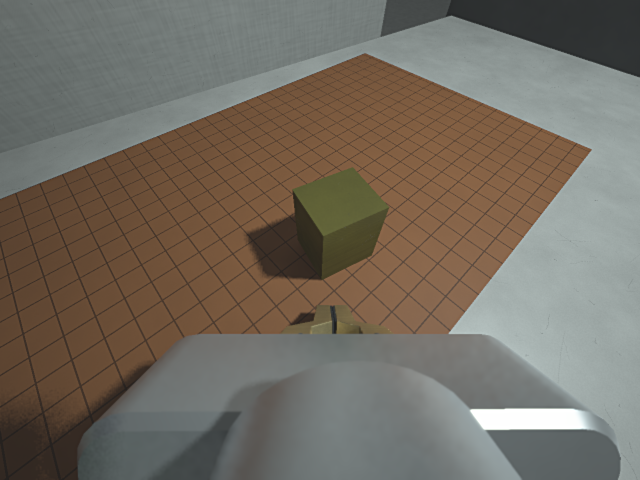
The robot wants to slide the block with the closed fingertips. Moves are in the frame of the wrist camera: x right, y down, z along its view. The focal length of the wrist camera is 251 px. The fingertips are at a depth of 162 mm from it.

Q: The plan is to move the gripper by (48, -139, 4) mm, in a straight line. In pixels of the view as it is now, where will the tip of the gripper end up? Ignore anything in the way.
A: (404, 102)

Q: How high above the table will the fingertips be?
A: 86 mm

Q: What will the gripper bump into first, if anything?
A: The block

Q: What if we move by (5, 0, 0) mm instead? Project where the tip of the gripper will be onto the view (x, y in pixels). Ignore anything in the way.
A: (340, 316)

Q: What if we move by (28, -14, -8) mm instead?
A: (378, 297)
